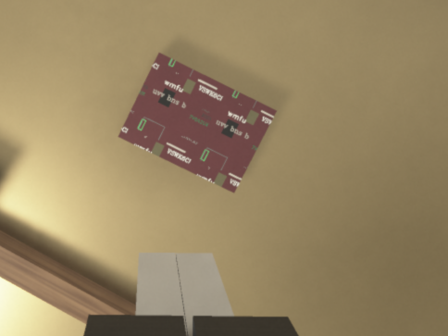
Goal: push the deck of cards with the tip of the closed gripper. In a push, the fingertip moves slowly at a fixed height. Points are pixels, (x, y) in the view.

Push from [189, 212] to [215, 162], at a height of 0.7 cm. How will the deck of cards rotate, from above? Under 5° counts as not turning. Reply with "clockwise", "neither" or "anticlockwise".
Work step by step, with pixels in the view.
In the view, it goes mostly up.
The center of mass is at [195, 122].
The push's line passes right of the center of mass.
Pushing up, right of the center of mass, turns it counterclockwise.
Answer: anticlockwise
